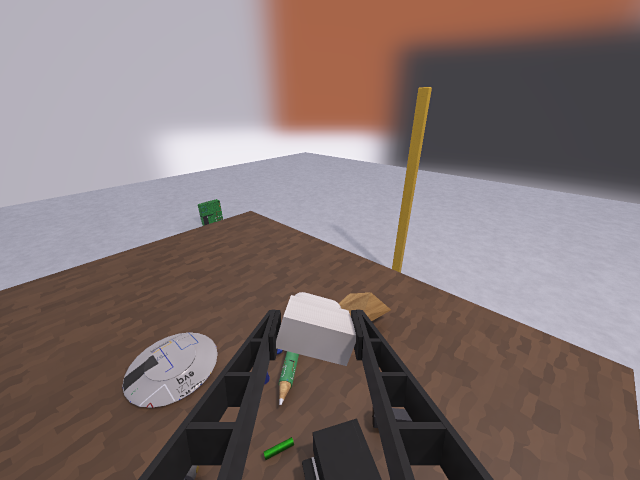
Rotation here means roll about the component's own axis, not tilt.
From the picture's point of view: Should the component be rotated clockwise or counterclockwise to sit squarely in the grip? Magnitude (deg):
17° counterclockwise

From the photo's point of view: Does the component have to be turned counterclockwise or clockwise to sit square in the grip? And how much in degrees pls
17° counterclockwise

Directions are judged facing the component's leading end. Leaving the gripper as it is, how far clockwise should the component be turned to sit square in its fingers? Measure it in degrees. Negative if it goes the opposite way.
17

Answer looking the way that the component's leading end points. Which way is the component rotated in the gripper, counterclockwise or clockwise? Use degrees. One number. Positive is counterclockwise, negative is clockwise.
-17
